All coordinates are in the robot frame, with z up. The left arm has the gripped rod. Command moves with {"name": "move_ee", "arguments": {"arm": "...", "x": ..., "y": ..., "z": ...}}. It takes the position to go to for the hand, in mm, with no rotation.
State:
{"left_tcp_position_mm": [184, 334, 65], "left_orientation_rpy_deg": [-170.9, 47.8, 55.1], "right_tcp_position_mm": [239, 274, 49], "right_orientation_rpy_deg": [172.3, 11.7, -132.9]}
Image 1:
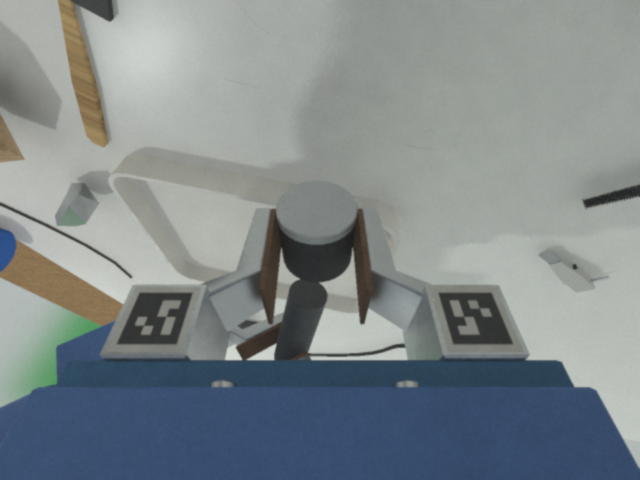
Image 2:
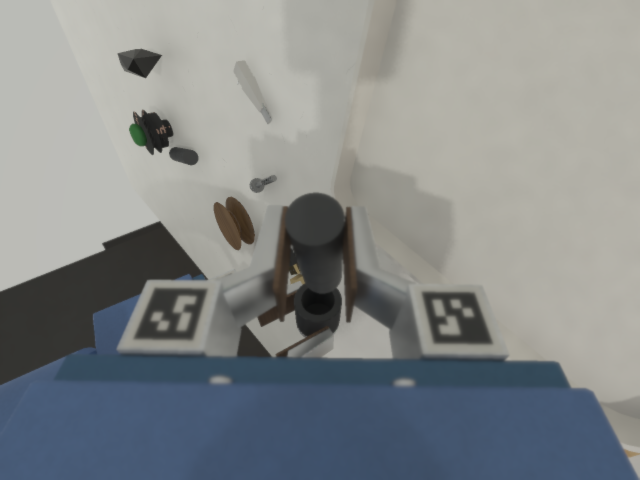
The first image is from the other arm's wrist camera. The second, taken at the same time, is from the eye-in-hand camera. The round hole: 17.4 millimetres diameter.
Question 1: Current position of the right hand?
[239, 274, 49]
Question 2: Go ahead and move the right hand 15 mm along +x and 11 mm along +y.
{"name": "move_ee", "arguments": {"arm": "right", "x": 254, "y": 285, "z": 49}}
